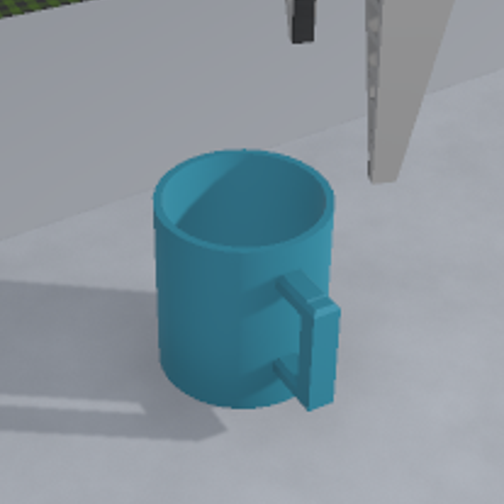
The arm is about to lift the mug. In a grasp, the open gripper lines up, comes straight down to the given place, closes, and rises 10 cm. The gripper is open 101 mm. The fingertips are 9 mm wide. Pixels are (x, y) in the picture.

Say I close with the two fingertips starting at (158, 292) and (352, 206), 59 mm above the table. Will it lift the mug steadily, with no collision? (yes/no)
yes
